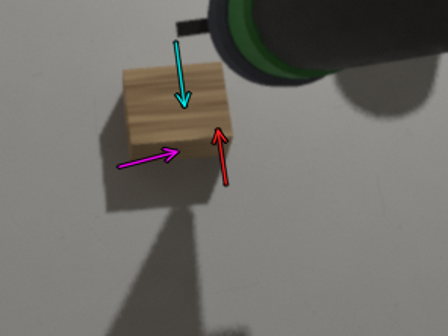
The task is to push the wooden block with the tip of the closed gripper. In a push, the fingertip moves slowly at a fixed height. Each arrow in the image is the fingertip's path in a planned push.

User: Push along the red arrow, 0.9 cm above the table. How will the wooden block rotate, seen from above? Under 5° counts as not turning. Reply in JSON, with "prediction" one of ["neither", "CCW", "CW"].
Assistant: {"prediction": "CCW"}
